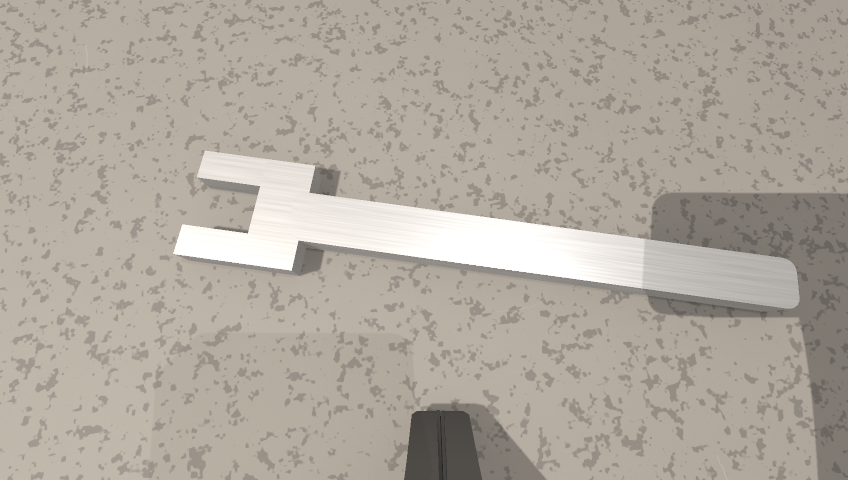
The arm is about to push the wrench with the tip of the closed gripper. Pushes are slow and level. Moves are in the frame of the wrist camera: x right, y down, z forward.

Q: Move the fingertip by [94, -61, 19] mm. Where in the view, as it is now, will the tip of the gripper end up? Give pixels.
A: [722, 206]

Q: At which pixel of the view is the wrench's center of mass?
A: [460, 241]

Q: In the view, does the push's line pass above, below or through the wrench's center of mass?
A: Below it

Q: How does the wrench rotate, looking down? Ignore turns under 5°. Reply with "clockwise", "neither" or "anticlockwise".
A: anticlockwise

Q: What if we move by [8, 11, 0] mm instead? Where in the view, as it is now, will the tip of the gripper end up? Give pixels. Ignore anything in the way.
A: [466, 454]
